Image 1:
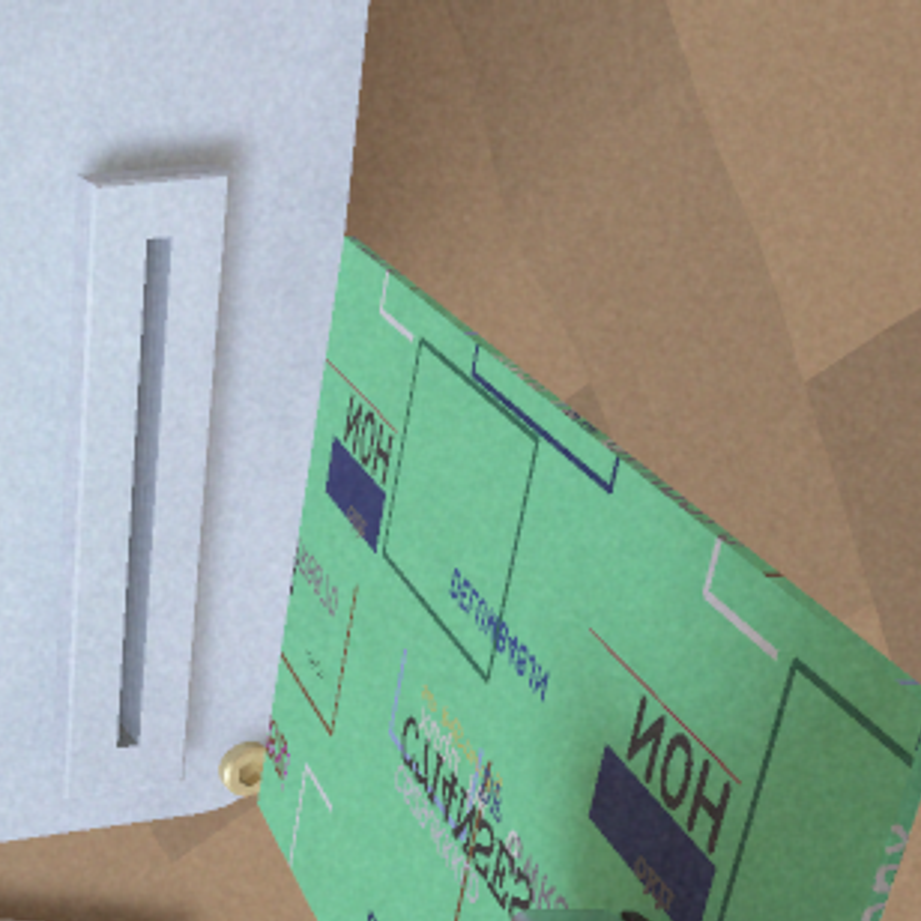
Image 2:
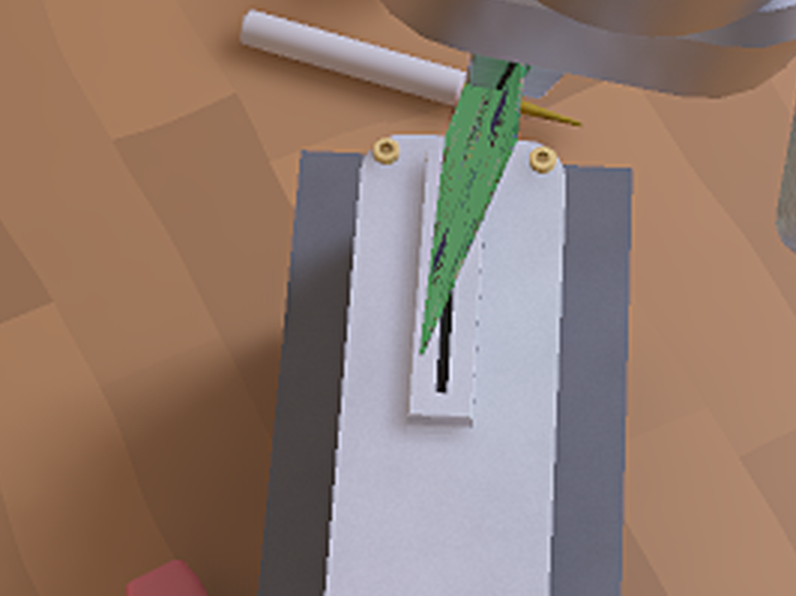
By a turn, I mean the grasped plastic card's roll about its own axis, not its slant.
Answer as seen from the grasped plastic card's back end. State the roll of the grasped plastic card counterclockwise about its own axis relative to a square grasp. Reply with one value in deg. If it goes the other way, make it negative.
0
